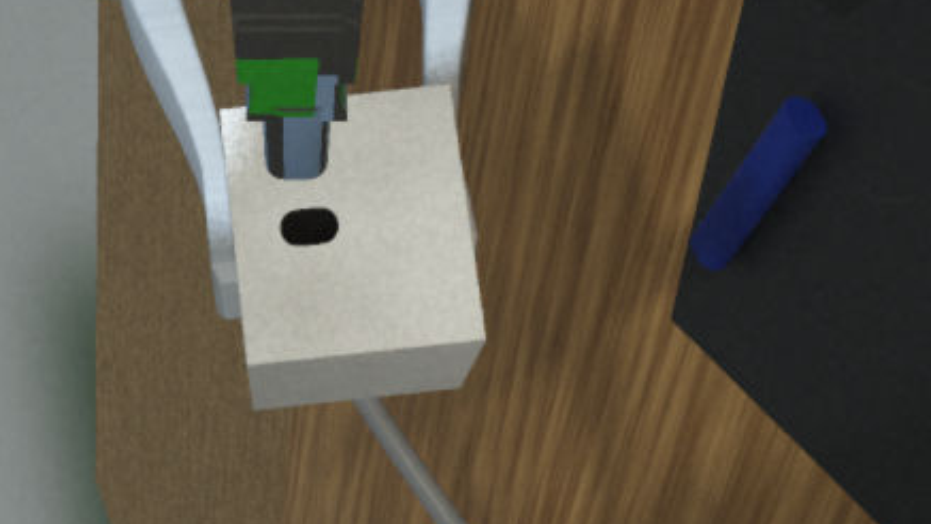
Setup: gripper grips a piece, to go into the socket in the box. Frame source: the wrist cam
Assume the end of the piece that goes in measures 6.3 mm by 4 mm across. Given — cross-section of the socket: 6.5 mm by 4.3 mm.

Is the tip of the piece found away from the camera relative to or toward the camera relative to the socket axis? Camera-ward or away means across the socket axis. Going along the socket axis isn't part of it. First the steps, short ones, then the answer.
Tip at (296, 161), socket at (309, 226)
Gap along the axis ≈ 17.7 mm
Pushed straight in, it lands at (296, 214)
Its miss has a component of 12.3 px away from the camera
Scale that way ≈ 8.62 px/mm
Offset = 12.3 / 8.62 = 1.4 mm
Final answer: Away

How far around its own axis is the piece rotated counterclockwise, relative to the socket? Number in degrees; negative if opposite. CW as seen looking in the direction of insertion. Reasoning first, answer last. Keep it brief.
Across its tip, its midline runs from (265, 161) to (327, 161)
Matched to the socket, that would run from (265, 164) to (327, 157)
So it's rolled about 7° clockwise
Final answer: -7
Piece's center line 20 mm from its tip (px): (296, 85)
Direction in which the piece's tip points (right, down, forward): [0.05, 0.21, 0.98]
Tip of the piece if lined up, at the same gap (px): (311, 175)
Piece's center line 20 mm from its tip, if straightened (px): (296, 85)
